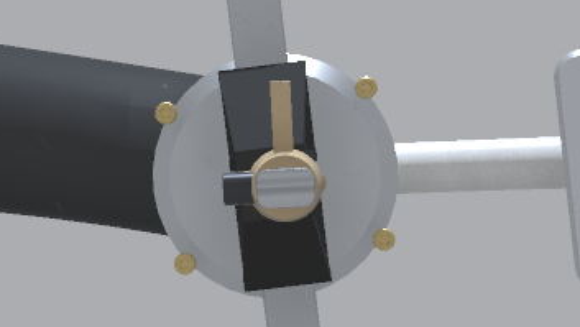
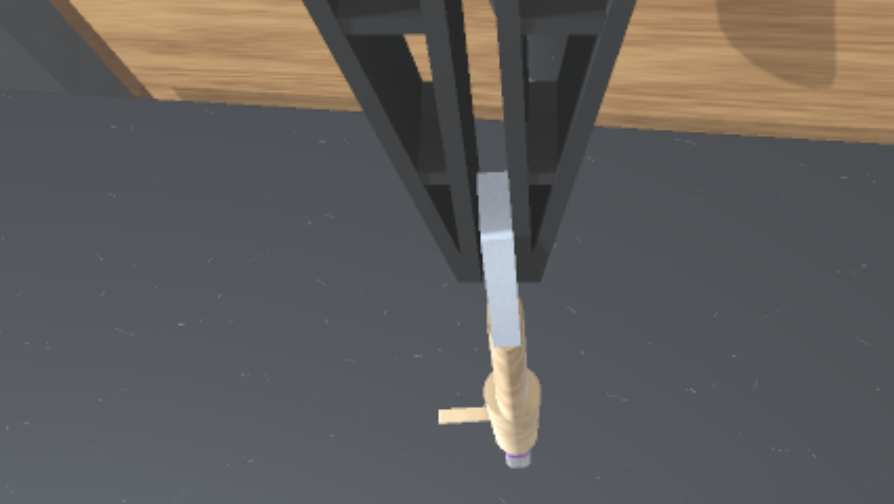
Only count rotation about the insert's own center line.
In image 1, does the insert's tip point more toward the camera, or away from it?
Toward
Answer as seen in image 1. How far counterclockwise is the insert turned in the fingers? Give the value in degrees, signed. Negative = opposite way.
-4
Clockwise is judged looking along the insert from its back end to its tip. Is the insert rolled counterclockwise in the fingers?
Yes
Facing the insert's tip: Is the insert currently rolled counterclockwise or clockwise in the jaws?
Clockwise
